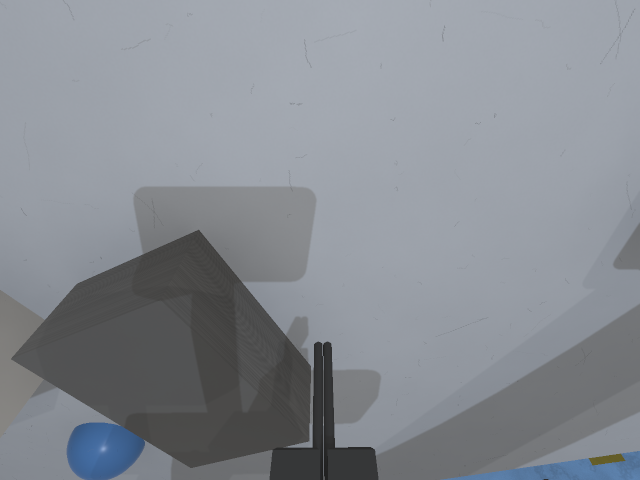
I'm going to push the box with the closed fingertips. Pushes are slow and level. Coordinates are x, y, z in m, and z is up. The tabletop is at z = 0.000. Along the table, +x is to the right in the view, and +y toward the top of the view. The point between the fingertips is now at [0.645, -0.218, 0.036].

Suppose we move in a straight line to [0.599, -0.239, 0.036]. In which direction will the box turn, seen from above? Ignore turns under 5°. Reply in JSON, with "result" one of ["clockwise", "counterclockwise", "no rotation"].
{"result": "no rotation"}

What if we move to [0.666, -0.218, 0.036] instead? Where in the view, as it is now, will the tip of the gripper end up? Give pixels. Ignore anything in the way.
[374, 352]

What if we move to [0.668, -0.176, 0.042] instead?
[395, 285]

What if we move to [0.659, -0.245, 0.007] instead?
[349, 336]

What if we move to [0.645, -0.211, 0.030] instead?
[322, 329]

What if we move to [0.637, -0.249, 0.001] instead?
[306, 334]

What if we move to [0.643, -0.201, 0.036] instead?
[316, 324]

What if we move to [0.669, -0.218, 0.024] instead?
[378, 328]

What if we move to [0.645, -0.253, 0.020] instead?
[322, 370]
